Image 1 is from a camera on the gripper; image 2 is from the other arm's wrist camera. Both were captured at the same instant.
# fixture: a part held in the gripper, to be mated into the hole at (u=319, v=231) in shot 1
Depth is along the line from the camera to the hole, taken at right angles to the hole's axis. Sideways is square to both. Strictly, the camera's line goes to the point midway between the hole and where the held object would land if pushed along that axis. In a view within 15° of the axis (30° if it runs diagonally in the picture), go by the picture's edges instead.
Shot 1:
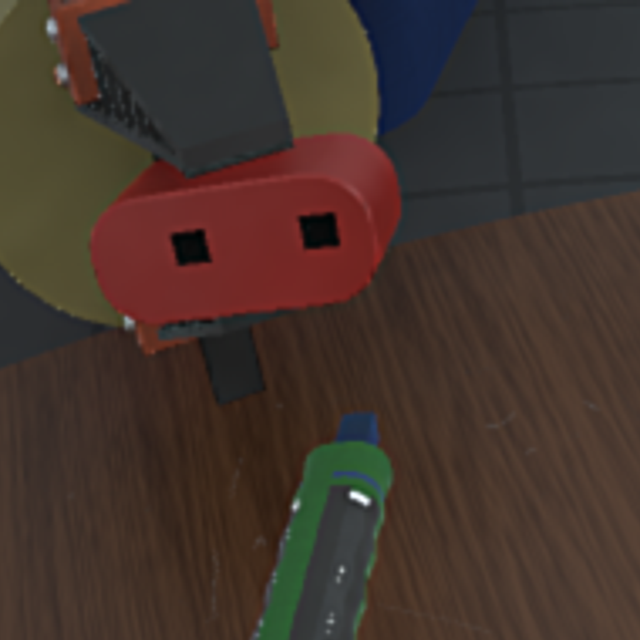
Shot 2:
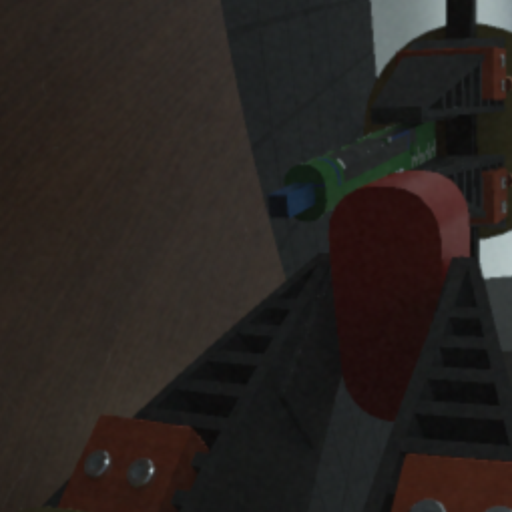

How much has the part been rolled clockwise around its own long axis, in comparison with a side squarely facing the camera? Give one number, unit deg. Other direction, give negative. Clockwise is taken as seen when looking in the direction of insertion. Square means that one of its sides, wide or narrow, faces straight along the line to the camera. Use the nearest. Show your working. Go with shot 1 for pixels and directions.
Across its tip, its midline runs from (346,426) to (376,424)
Square to the camera, that would run from (346,421) to (376,429)
So it's rolled about 23° counterclockwise
Answer: -23

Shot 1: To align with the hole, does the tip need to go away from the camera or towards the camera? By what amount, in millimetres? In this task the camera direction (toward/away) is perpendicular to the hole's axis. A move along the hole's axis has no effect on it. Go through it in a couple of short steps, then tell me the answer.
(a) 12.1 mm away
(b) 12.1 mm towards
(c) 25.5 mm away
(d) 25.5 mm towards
Shot 1: tip at (361,425), hole at (319,231)
Shot 2: tip at (278,206), hole at (425,211)
Let g be the gap along the axis, d the offset away from shot 1's camera, and s the offset to the right in shot 1
s ≈ 16.5 mm
In shot 1 it looks 21.2 mm out along the axis: 0.45 g + 0.89 d - 0.1 s = 21.2
In shot 2 it looks -23.8 mm out along the axis: 0.37 g - 0.93 d - 0.01 s = -23.8
Solving: g = 0.3 mm, d = 25.5 mm
Answer: d
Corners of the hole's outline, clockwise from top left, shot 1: (297,216), (334,211), (341,246), (304,250)
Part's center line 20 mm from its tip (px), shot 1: (338,507)
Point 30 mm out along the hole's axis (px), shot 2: (469,184)
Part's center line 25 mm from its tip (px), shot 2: (330,180)
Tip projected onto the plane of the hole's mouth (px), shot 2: (277,206)
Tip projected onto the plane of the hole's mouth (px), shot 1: (361,424)
